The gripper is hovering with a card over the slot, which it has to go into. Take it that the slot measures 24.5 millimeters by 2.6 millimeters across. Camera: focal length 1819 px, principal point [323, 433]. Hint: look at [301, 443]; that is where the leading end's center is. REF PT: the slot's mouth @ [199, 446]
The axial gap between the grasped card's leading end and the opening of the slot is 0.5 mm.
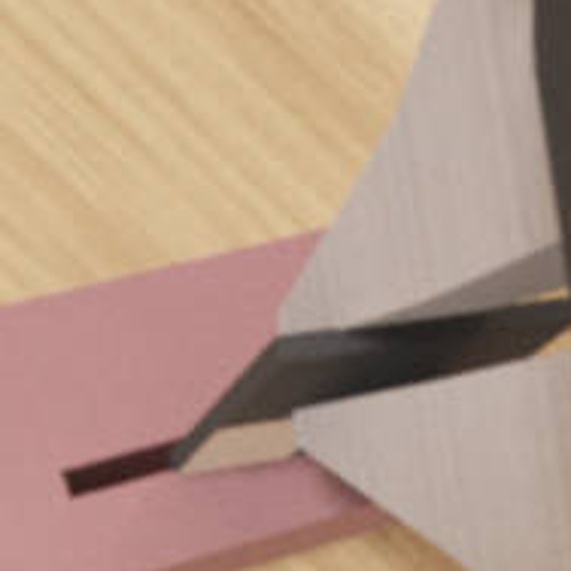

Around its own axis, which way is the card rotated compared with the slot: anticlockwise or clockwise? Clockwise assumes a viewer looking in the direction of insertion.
clockwise
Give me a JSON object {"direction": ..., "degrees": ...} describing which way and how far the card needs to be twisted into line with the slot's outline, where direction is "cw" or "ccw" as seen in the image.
{"direction": "ccw", "degrees": 6}
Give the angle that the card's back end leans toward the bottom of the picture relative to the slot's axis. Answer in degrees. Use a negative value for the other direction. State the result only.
2
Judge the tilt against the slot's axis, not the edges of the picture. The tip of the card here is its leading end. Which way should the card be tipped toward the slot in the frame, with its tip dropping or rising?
dropping
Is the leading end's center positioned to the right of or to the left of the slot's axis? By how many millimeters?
right, 9 mm
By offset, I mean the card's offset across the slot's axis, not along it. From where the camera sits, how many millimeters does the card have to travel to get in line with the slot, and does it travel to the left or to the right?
9 mm, to the left
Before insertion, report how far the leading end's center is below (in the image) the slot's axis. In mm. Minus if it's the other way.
-1
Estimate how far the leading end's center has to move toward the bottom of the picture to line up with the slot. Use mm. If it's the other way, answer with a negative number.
1
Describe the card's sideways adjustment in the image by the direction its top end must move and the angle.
Left, 2°
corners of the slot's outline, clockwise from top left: [61, 470], [321, 398], [331, 424], [71, 498]
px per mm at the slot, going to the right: 11.3
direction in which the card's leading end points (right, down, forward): [-0.31, 0.27, 0.91]
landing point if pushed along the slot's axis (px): [299, 445]
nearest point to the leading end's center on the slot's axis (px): [201, 445]
